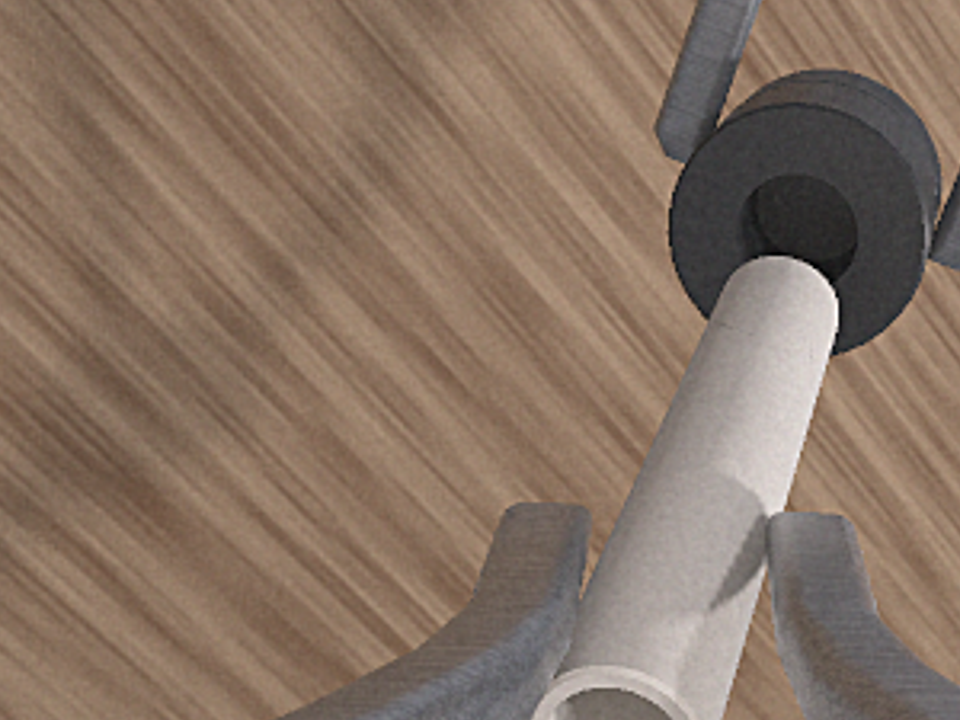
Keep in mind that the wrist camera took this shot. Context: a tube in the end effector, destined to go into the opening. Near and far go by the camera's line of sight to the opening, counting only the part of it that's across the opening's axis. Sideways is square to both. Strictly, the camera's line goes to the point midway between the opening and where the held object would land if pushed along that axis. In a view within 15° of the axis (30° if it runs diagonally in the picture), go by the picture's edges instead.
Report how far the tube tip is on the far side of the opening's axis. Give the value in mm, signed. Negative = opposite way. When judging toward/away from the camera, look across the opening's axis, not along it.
4.0
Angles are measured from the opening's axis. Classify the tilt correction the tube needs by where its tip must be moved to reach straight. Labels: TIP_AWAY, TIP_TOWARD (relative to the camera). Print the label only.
TIP_AWAY
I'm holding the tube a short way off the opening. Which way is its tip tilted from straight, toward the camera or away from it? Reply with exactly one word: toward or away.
toward
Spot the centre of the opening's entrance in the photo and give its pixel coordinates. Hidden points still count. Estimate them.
(796,234)
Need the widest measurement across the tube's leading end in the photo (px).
120
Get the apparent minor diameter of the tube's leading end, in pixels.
108
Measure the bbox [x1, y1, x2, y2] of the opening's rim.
[735, 173, 858, 293]
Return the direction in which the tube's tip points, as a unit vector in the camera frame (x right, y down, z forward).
[0.16, -0.37, 0.92]
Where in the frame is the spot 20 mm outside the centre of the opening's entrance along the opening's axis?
(764,291)
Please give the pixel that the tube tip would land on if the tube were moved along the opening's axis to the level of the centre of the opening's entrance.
(794,281)
